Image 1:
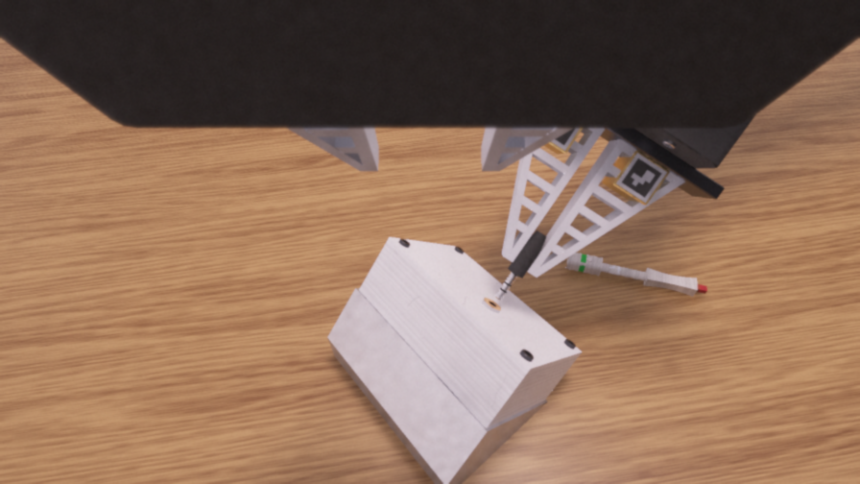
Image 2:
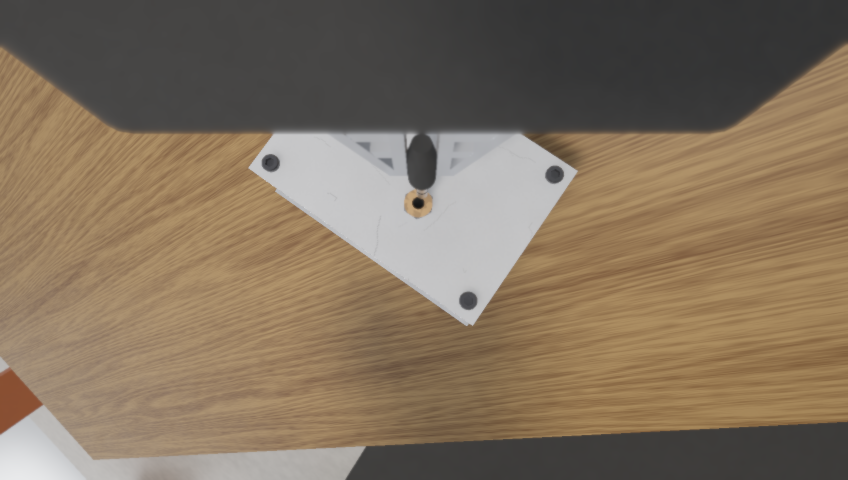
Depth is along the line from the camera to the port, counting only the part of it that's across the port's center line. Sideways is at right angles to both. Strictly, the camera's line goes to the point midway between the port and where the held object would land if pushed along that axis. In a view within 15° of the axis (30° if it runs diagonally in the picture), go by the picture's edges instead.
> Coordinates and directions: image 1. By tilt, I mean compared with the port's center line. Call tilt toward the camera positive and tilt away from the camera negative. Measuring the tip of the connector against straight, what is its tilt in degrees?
+7°

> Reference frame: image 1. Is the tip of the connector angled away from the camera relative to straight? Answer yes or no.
no

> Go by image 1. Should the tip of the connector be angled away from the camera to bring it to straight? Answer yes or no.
yes

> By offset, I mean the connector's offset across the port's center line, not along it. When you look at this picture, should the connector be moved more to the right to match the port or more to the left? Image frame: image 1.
left

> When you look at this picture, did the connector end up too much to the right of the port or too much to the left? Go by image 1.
right

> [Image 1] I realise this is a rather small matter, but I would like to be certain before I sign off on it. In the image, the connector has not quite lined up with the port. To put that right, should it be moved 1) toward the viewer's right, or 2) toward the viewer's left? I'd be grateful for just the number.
2

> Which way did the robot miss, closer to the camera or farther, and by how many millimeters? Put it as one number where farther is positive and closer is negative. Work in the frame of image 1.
+2.5 mm

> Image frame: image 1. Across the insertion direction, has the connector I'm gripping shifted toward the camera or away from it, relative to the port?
It has shifted away from the camera.

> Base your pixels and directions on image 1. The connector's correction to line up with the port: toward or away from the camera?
Toward
